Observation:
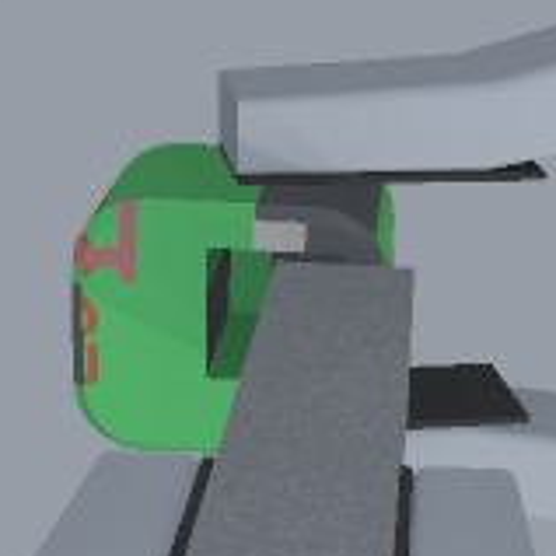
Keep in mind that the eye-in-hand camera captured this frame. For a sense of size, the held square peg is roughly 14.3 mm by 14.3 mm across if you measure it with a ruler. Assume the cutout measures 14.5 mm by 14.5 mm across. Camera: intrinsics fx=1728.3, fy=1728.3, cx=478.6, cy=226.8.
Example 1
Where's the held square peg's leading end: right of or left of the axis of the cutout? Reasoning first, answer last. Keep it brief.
Tip at (343, 328), cutout at (275, 317)
Gap along the axis ≈ 0.2 mm
Pushed straight in, it lands at (343, 328)
Its miss has a component of 68.3 px right
Scale that way ≈ 9.56 px/mm
Offset = 68.3 / 9.56 = 7.1 mm
So: right
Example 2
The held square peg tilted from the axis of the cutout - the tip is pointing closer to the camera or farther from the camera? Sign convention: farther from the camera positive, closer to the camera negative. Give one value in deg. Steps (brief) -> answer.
If it were straight, the held square peg would be seen about 21° from end-on
It's seen about 21° from end-on
Its tail end leans 21 - 21 = 0°
So: 0
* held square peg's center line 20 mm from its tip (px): (329, 405)
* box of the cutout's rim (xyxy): [205, 247, 347, 384]
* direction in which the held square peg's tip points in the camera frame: [-0.01, -0.30, 0.95]
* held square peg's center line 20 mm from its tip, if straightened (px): (330, 403)
